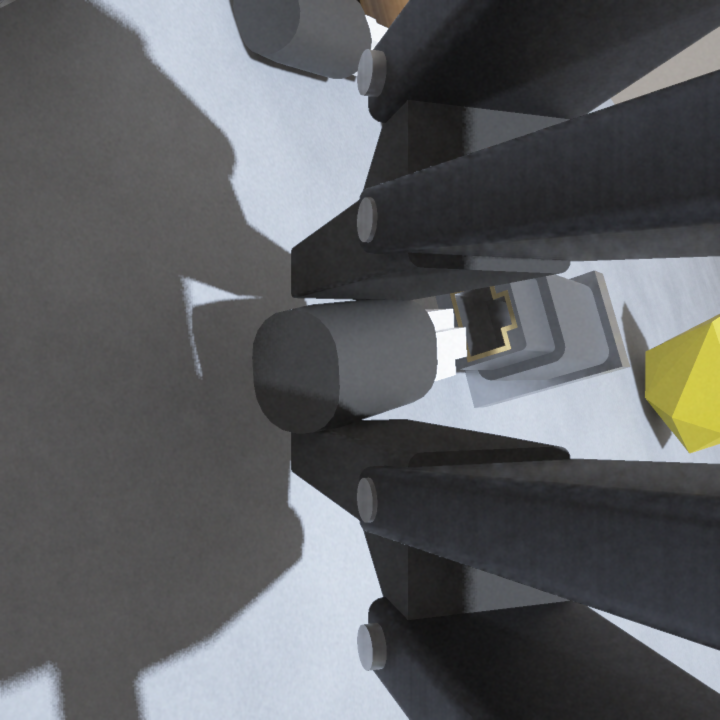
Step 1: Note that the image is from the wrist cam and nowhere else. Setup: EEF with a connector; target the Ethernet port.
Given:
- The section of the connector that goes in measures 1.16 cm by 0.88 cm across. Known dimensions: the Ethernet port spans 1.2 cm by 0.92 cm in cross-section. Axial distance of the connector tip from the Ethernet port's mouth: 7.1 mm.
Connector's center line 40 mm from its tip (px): (310, 369)
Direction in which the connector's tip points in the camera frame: [0.51, -0.11, 0.85]
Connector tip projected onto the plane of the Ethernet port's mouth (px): (454, 343)
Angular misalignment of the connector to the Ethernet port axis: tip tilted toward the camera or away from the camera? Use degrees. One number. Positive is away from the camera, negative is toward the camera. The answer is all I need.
1
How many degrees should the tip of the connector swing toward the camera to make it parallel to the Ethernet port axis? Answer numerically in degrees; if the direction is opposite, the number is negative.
1
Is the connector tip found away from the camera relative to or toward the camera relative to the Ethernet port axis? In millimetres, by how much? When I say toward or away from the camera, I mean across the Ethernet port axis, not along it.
Away, 4.3 mm
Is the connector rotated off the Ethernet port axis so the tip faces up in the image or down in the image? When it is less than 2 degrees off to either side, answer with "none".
Up
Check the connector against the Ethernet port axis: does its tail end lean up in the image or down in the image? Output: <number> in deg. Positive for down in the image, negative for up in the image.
7
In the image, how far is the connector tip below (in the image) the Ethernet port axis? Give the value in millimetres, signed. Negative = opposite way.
4.8
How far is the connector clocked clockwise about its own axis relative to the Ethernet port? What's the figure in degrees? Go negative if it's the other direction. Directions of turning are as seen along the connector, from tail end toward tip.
17
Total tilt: 7 degrees
